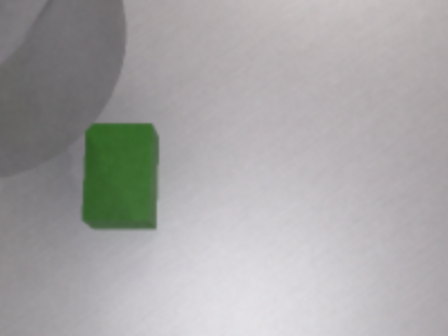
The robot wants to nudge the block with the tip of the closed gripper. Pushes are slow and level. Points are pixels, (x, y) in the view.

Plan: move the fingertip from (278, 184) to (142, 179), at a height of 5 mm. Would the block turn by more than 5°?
No.
